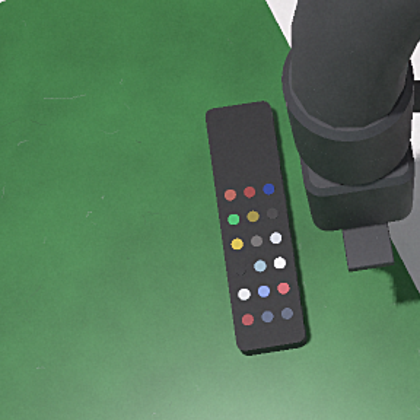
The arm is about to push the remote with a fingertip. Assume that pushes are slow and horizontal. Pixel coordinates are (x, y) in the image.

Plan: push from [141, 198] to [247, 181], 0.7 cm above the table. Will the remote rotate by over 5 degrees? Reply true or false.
true
